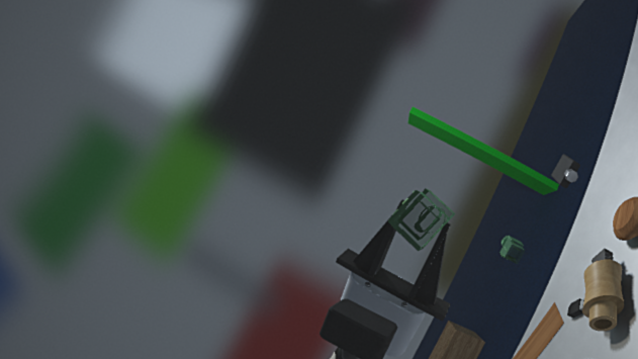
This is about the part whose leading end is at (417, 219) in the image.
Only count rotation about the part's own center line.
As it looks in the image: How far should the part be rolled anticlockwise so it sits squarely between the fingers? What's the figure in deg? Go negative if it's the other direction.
15
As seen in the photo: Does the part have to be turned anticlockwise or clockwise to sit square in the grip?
Anticlockwise
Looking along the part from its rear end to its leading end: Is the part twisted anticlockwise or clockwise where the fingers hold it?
Anticlockwise
